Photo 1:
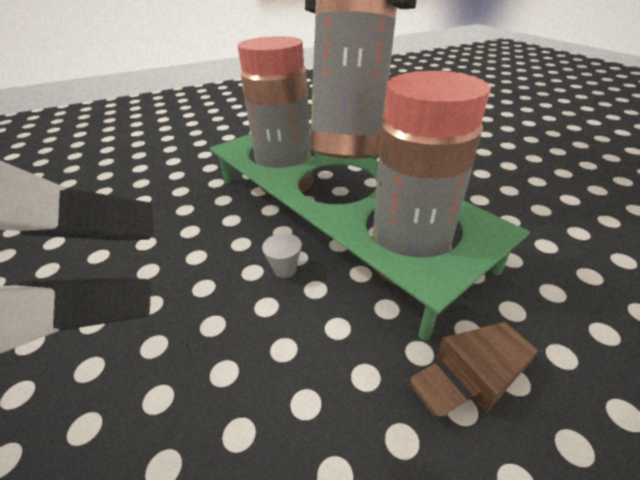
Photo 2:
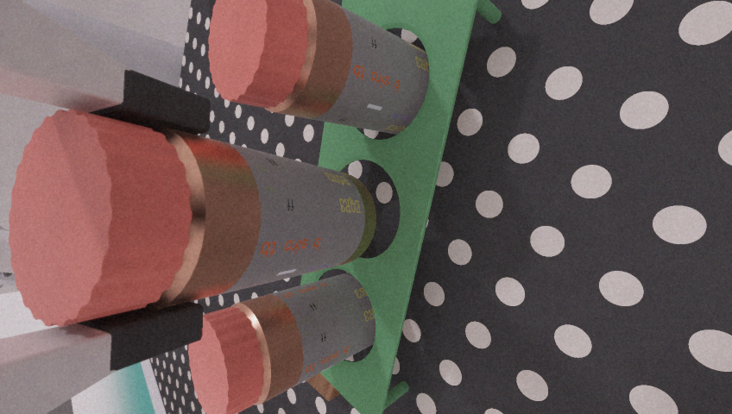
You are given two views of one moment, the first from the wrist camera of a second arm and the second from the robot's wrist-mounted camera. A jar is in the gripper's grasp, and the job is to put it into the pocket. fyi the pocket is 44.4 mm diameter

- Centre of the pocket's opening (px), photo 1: (337, 181)
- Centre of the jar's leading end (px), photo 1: (344, 152)
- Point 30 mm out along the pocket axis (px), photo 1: (337, 129)
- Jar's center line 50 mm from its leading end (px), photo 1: (353, 46)
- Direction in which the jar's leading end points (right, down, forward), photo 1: [-0.05, 0.92, 0.40]
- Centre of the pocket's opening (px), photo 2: (359, 209)
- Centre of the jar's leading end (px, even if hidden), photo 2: (336, 218)
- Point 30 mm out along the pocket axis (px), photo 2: (304, 213)
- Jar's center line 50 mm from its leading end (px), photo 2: (238, 217)
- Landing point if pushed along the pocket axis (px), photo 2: (364, 215)
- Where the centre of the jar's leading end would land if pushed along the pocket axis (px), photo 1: (344, 179)

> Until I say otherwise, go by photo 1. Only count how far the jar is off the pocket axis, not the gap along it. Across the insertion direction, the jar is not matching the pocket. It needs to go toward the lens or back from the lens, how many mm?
Toward the lens, 1.3 mm.

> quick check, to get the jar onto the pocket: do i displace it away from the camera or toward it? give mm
toward the camera, 1.3 mm

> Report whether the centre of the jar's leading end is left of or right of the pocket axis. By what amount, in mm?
Right, 3.9 mm

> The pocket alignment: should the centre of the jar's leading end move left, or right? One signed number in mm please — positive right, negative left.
-3.9

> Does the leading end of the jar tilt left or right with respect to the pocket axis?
Left

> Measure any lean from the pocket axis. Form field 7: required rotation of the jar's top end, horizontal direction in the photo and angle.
Left, 4°

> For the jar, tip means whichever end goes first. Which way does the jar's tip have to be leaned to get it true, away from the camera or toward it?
Away
